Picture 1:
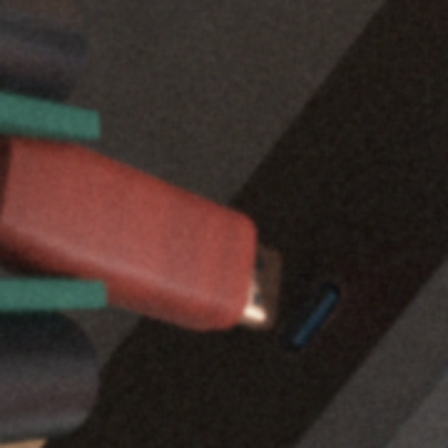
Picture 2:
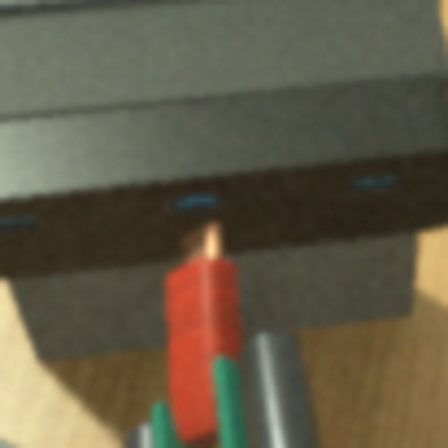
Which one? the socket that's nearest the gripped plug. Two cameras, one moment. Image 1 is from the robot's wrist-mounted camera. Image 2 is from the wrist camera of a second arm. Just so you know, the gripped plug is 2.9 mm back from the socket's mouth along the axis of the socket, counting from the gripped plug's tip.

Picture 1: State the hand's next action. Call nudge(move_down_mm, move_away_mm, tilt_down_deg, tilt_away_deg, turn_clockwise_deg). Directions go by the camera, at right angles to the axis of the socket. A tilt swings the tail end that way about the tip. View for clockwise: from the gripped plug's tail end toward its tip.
nudge(1.9, -3.3, 6, -6, 43)
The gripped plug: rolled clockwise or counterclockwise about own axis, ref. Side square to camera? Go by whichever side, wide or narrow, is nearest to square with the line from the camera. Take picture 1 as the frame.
counterclockwise
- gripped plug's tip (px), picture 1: [270, 290]
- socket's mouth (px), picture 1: [310, 317]
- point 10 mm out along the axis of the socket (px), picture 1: [250, 307]
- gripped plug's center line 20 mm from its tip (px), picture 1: [121, 236]
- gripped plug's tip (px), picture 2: [200, 232]
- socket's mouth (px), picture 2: [197, 205]
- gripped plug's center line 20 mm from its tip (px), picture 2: [205, 347]
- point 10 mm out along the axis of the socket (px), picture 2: [200, 255]
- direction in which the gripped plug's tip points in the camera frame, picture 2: [-0.11, -0.86, 0.49]
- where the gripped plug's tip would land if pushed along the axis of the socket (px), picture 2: [199, 218]
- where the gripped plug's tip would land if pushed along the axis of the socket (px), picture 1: [287, 294]
